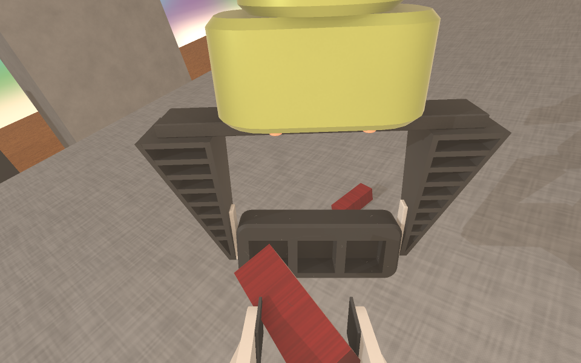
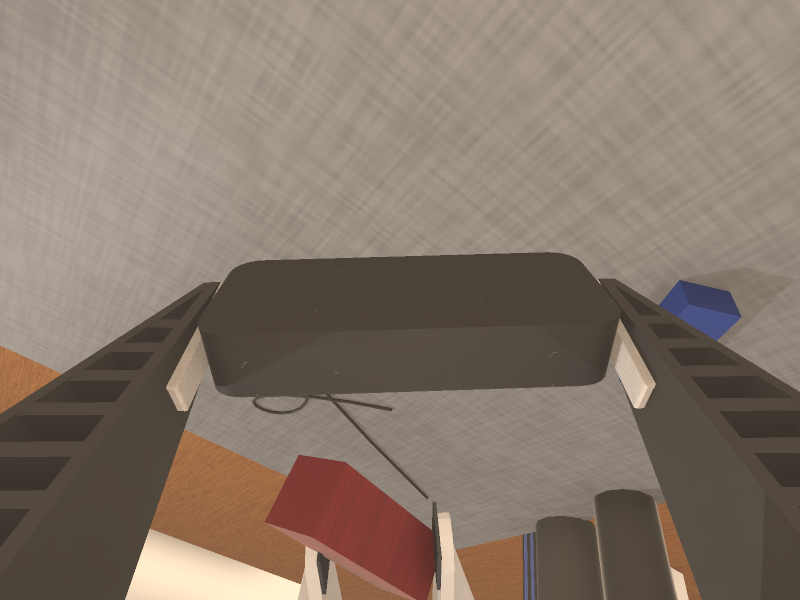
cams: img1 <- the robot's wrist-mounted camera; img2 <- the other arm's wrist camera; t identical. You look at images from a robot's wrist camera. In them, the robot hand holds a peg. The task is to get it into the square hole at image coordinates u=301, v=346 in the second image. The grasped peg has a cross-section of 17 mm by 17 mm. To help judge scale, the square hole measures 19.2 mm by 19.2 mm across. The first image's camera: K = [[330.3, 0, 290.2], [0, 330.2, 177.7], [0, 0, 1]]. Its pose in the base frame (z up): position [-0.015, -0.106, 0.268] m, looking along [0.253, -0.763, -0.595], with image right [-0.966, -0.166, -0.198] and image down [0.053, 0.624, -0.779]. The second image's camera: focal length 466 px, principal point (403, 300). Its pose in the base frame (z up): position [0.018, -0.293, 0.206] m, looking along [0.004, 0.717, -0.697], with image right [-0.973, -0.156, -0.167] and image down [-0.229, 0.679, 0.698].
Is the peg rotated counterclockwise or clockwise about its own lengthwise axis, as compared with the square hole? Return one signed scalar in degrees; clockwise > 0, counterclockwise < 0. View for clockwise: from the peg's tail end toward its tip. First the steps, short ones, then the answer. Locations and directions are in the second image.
Across its tip, its midline runs from (287, 529) to (320, 458)
Matched to the square hole, that would run from (300, 528) to (308, 460)
So it's rolled about 29° counterclockwise
Answer: -29
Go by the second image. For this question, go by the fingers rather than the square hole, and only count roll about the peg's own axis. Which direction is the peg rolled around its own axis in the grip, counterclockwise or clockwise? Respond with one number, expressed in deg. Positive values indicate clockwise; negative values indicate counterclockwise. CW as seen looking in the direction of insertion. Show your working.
Across its tip, its midline runs from (287, 529) to (320, 458)
Square in the fingers, that would run from (299, 528) to (309, 459)
So it's rolled about 26° counterclockwise
Answer: -26
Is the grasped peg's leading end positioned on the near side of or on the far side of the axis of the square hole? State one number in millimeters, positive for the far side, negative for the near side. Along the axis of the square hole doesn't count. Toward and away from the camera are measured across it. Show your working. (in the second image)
The second image: tip at (304, 492), square hole at (301, 346)
The first image: tip at (261, 268), square hole at (268, 257)
Let g be the gap along the axis, d the offset away from the second image's camera, and s the offset to the right in the second image
s ≈ -4.8 mm
In the second image it looks 33.6 mm out along the axis: 0.83 g - 0.56 d - 0.01 s = 33.6
In the first image it looks 4.6 mm out along the axis: 0.58 g + 0.8 d + 0.13 s = 4.6
Solving: g = 30.1 mm, d = -15.3 mm
Answer: -15.3
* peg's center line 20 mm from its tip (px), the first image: (286, 305)
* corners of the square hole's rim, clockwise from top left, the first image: (248, 240), (287, 240), (288, 273), (250, 273)
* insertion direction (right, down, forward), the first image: [0.00, -0.38, 0.93]
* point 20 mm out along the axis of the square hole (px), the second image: (311, 411)
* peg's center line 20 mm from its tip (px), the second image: (354, 525)
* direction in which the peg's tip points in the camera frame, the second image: [-0.52, -0.65, -0.55]
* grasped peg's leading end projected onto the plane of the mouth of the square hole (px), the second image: (286, 393)
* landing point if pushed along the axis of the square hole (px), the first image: (266, 229)
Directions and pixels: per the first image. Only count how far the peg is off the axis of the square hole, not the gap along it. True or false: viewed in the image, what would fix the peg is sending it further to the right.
True
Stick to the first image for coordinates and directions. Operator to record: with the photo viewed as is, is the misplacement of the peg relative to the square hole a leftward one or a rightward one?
Leftward
